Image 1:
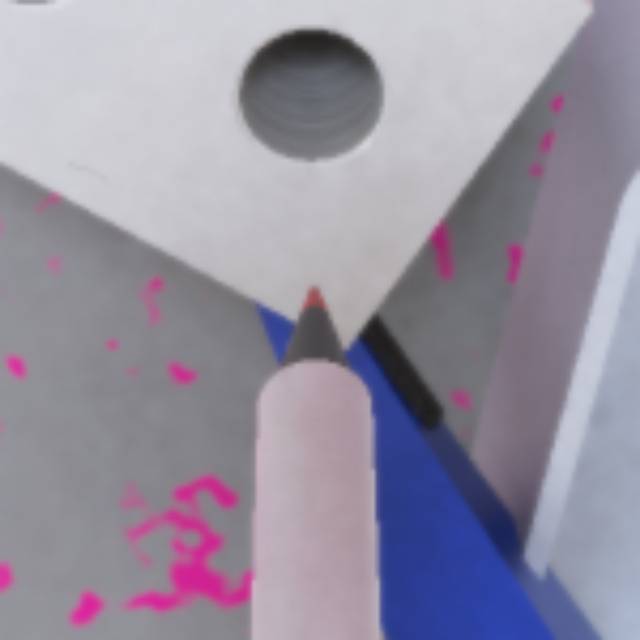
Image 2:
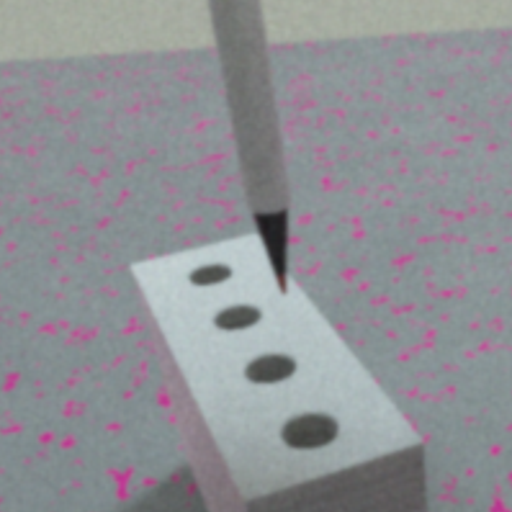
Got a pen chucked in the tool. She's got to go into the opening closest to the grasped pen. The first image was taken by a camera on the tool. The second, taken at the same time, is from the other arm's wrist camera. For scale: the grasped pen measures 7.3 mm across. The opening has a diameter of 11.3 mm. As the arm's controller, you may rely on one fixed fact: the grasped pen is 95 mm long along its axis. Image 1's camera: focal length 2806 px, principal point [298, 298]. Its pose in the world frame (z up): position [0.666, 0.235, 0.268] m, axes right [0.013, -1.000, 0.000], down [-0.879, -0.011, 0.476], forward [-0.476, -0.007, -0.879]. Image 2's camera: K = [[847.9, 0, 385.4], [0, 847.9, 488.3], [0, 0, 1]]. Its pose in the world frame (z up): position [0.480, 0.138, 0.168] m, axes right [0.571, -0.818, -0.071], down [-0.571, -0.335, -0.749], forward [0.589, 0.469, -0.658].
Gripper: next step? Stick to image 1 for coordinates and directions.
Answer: It's lined up and straight, so guide it straight in.
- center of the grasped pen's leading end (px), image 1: [314, 291]
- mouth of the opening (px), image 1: [311, 98]
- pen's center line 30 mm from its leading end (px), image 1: [315, 531]
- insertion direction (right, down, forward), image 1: [0.00, -0.48, 0.88]
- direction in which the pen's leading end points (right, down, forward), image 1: [0.00, -0.48, 0.88]
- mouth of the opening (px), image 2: [309, 429]
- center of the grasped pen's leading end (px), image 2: [284, 294]
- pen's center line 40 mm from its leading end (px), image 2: [240, 38]
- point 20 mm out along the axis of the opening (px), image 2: [295, 341]
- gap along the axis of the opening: 30.0 mm
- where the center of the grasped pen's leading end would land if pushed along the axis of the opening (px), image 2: [307, 432]
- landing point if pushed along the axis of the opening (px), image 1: [312, 109]
